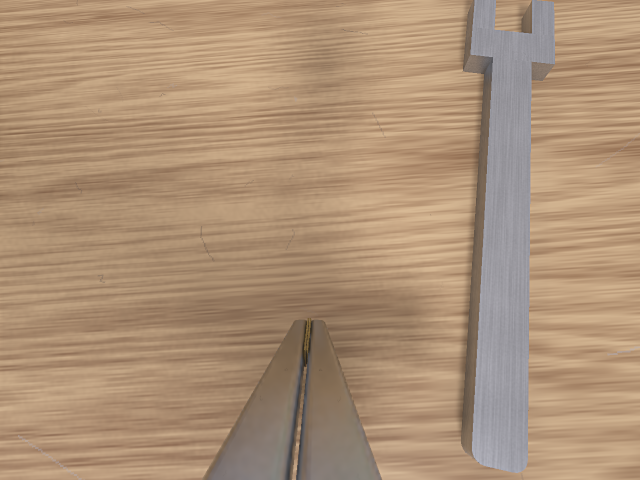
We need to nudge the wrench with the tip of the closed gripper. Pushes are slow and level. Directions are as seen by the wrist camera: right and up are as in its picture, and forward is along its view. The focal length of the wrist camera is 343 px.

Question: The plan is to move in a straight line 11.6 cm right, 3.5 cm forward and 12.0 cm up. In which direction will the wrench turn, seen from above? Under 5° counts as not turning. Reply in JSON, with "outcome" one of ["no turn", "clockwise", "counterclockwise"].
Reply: {"outcome": "clockwise"}
